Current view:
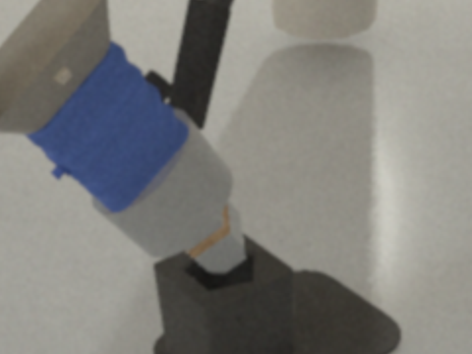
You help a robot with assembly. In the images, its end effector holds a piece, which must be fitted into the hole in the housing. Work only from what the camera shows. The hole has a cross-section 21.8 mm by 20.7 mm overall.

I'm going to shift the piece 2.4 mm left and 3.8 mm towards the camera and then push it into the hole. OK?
No. That move goes the wrong way. Tilt the piece's top 26 deg right and 22 deg away from the camera, pivoting on its leading end. Move the piece 2.4 mm left and 3.8 mm away from the camera. Then guide it straight in.
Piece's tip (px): (229, 254)
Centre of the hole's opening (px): (222, 266)
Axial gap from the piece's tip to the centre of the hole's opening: 6.8 mm
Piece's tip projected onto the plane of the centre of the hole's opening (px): (231, 273)
